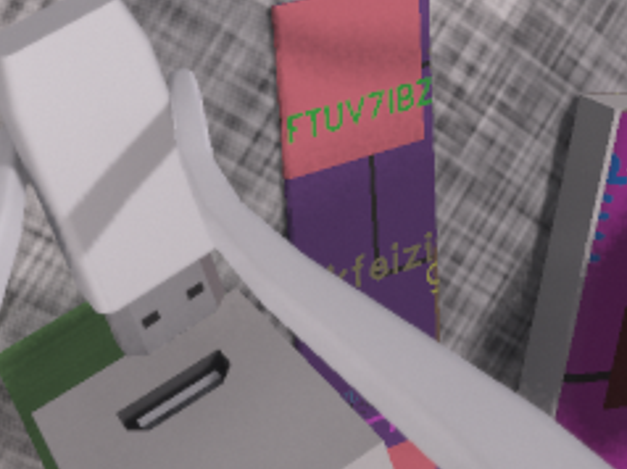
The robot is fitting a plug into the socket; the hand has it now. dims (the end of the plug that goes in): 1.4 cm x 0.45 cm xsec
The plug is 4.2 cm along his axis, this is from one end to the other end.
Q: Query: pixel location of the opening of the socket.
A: [177, 393]
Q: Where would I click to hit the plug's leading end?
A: [175, 323]
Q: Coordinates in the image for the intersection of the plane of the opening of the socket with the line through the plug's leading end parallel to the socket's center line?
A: [198, 377]
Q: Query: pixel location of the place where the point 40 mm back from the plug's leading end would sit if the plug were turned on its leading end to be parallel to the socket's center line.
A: [57, 35]
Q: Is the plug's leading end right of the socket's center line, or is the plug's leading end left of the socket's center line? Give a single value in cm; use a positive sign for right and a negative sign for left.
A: 0.30
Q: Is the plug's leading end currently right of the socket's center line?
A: yes
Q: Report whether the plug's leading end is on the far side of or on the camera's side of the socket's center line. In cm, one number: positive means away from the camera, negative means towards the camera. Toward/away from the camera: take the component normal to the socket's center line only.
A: 0.09
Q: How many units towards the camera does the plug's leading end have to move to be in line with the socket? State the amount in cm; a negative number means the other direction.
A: 0.09
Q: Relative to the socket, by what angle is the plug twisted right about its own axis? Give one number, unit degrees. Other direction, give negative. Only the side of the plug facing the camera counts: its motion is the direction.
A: 2.3
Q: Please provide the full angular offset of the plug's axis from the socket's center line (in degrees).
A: 0.0 deg
